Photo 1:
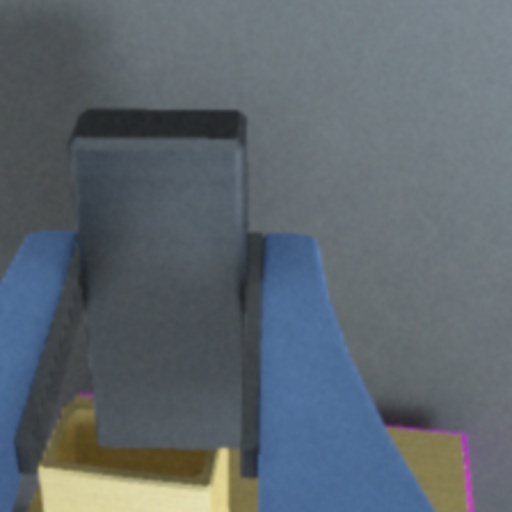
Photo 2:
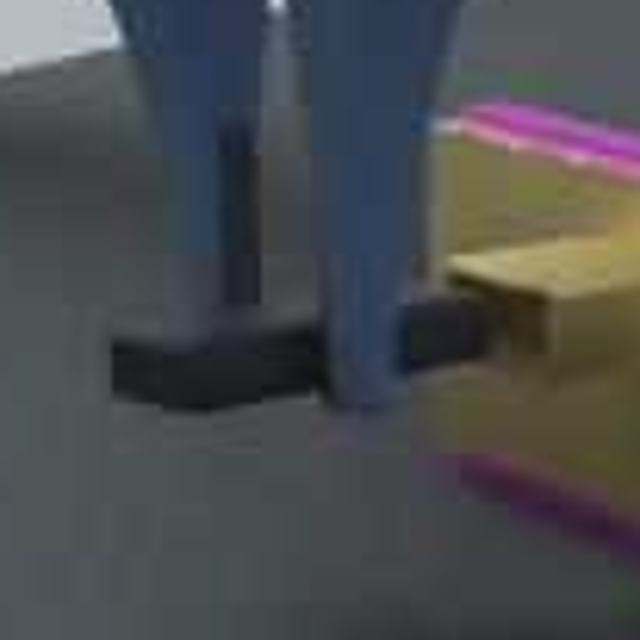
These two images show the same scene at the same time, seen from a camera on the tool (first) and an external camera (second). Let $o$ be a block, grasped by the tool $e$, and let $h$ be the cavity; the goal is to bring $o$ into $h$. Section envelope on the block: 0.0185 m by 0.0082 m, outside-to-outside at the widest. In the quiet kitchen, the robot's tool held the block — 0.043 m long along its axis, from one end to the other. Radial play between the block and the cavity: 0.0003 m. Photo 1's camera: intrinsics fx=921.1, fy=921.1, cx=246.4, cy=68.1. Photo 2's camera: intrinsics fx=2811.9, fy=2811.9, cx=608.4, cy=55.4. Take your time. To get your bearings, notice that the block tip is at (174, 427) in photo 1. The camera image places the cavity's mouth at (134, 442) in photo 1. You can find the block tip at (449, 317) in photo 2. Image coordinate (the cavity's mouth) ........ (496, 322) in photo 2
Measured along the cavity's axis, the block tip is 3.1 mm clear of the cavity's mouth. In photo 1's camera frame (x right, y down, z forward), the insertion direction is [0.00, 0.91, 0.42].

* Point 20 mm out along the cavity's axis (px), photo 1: (125, 318)
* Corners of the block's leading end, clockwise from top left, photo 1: (112, 407), (242, 409), (240, 449), (104, 446)
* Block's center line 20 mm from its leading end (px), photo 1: (168, 300)
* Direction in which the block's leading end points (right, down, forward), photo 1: [0.00, 0.91, 0.42]
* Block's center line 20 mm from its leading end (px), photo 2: (315, 341)
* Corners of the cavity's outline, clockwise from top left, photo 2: (449, 272), (545, 303), (544, 374), (448, 340)
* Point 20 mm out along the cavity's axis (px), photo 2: (363, 346)
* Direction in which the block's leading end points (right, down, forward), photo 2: [0.76, -0.08, 0.64]
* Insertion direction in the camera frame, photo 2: [0.76, -0.08, 0.64]
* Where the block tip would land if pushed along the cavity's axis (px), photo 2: (469, 314)
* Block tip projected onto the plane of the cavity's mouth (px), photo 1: (175, 445)

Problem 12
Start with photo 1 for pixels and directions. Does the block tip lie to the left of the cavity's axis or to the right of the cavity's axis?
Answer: Right

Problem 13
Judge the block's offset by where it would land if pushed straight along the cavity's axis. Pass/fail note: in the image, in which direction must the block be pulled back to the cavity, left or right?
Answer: Left

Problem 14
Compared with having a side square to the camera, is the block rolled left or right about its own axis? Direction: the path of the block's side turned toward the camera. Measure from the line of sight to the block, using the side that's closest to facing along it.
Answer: Left

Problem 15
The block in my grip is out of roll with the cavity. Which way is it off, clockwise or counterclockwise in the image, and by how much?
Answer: Counterclockwise, by 7°.

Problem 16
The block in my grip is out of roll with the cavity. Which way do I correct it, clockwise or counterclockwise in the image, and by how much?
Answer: Clockwise, by 7°.

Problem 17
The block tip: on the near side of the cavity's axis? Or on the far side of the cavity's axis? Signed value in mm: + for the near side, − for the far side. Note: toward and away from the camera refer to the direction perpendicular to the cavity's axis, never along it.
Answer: 1.4

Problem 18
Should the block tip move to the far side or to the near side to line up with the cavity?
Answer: Far side

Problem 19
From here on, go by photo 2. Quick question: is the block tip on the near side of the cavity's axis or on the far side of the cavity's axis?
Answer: Far side

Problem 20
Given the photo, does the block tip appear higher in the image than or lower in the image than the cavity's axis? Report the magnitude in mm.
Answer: 1.6 mm higher

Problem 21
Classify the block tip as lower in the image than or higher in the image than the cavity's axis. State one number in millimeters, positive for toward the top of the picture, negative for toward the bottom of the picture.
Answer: 1.6
